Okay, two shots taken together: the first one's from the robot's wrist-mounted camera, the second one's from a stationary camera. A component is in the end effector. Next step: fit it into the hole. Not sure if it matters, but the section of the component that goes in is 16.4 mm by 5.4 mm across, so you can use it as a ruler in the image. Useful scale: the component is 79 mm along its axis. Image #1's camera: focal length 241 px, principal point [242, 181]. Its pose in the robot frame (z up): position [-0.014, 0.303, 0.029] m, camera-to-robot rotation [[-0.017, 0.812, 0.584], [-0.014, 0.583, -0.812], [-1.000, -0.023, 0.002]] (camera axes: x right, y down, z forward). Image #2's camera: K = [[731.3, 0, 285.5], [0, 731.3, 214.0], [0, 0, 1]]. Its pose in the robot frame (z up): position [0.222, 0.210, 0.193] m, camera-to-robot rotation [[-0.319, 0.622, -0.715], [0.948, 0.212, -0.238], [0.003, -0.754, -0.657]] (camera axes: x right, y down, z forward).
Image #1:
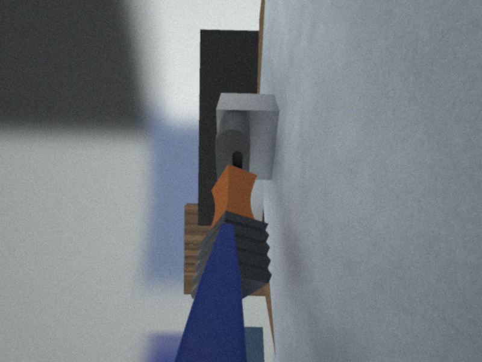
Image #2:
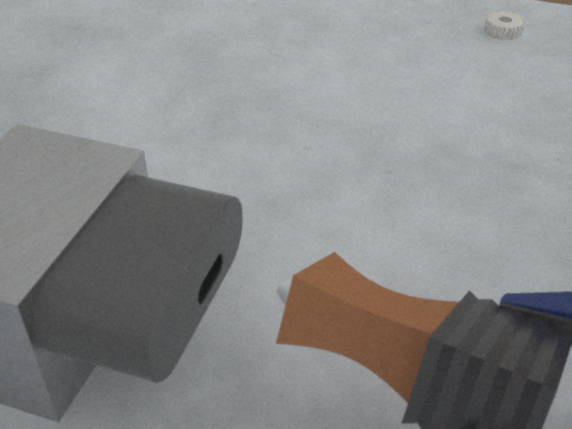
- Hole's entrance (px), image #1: [237, 161]
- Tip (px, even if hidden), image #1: [234, 175]
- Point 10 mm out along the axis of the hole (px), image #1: [237, 168]
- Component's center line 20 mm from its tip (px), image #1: [232, 197]
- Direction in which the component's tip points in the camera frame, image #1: [0.02, -0.73, 0.68]
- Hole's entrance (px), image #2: [211, 278]
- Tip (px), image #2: [284, 286]
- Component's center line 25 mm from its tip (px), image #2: [360, 318]
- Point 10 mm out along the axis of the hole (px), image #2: [242, 286]
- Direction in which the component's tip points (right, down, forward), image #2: [-0.86, -0.33, 0.38]
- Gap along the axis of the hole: 22 mm
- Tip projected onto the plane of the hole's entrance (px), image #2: [214, 268]
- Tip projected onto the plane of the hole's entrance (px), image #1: [235, 159]
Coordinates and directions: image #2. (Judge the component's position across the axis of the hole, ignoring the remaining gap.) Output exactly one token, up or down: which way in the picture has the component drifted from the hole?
up
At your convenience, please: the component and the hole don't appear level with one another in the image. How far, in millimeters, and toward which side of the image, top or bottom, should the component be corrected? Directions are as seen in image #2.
Toward the bottom, 3 mm
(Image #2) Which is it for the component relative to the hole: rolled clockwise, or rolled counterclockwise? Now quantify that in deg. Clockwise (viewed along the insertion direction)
26° clockwise
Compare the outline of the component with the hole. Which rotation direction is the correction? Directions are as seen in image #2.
Counterclockwise
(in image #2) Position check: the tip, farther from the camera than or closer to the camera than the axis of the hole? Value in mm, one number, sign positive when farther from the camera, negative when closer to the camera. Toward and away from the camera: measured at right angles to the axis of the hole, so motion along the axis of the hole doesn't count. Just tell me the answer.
0
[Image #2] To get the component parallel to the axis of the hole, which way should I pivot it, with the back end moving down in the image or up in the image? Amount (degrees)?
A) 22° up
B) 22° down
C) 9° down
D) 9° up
D
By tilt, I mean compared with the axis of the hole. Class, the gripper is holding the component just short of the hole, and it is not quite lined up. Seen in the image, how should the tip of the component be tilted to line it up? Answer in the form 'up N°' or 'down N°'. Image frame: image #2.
down 9°
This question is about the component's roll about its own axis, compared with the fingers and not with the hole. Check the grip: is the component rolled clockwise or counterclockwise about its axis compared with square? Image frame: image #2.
Clockwise
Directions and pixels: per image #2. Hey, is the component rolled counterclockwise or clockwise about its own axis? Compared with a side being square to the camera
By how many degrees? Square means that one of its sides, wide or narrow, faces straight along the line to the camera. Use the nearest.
25° counterclockwise
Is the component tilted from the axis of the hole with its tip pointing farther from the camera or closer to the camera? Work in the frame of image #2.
Farther
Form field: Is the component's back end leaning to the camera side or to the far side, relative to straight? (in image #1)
The back end leans 12° to the far side.
